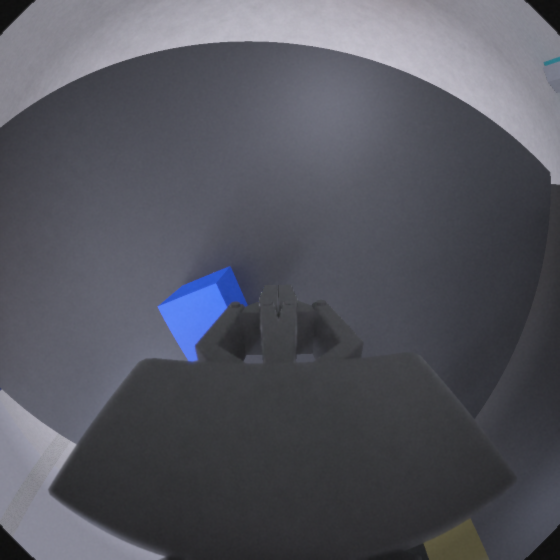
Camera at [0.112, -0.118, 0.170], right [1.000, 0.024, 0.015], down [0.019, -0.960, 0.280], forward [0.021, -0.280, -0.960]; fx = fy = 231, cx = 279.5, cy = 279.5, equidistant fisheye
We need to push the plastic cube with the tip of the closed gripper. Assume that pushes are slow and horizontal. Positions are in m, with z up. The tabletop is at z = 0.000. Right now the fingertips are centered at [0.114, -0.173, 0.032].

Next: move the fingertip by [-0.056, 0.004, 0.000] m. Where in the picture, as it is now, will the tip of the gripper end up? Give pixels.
[194, 295]

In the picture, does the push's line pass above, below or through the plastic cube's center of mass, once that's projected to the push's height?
Above it

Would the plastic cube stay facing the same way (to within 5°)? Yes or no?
No
